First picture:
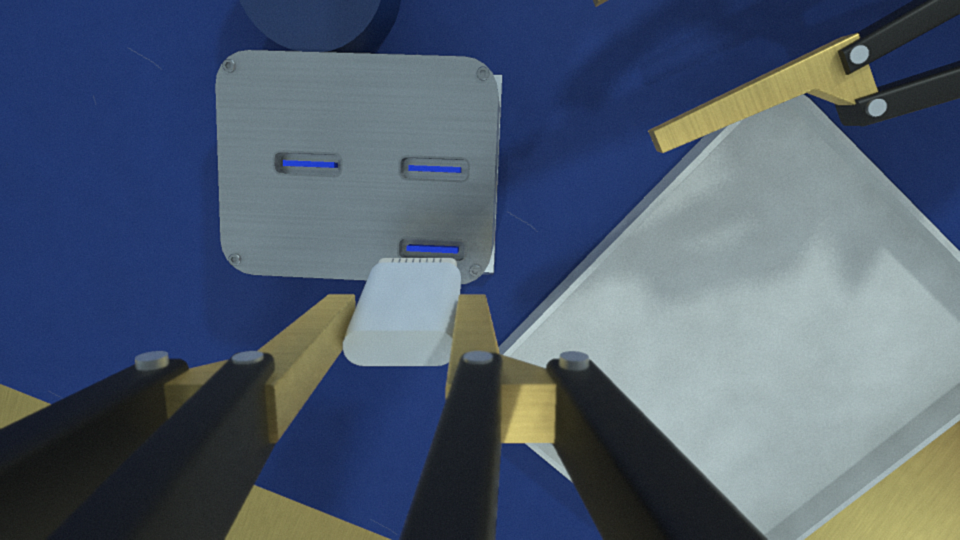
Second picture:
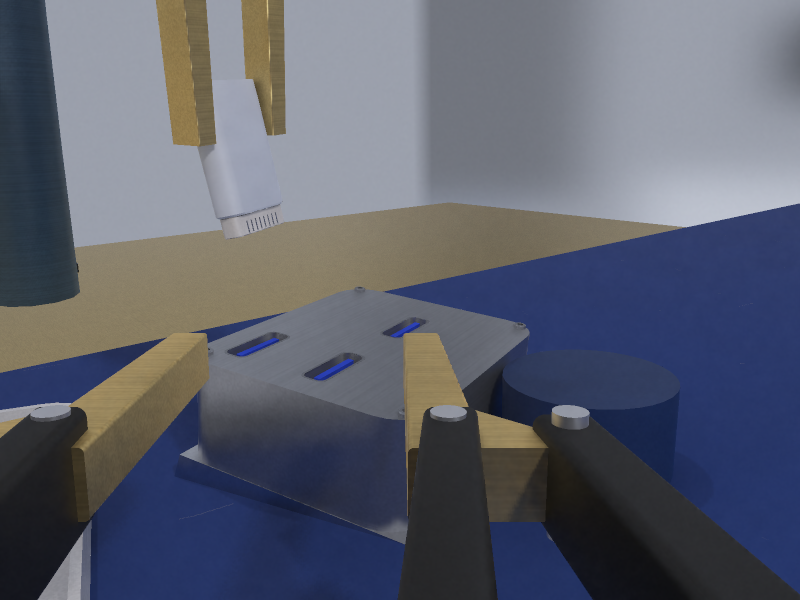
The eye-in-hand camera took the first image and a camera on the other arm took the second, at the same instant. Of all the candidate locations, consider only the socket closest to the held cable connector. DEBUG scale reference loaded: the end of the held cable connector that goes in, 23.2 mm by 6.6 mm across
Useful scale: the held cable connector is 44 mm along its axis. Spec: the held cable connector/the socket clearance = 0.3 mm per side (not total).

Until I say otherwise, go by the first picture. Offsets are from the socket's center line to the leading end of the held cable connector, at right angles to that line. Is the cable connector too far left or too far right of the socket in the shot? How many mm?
Right, 0.8 mm
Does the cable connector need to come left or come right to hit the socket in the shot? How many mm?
Left, 0.8 mm
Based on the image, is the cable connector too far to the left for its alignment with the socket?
No
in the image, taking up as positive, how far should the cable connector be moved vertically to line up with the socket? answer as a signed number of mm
+1.0 mm
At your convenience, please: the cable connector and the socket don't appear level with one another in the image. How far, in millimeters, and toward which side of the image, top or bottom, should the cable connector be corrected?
Toward the top, 1.0 mm
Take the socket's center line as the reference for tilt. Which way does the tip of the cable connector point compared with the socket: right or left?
Left
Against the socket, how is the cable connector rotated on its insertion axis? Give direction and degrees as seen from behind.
Anticlockwise 2°
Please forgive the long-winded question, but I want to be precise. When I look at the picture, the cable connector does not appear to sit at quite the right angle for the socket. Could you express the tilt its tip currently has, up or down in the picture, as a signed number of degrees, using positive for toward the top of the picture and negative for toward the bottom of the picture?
+16°
